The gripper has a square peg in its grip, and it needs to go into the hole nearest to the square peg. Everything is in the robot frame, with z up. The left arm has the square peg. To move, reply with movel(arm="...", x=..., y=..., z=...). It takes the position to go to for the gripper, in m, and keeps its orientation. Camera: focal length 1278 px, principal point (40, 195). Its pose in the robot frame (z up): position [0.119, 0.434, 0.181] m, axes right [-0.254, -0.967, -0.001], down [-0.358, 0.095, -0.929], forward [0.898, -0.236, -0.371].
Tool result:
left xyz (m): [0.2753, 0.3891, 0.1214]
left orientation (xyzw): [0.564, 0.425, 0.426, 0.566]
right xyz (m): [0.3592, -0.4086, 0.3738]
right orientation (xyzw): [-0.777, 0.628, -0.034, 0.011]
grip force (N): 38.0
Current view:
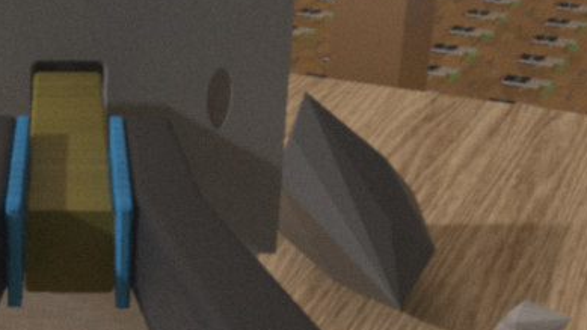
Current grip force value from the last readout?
38.0 N

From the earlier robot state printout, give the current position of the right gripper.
[0.3592, -0.4086, 0.3738]
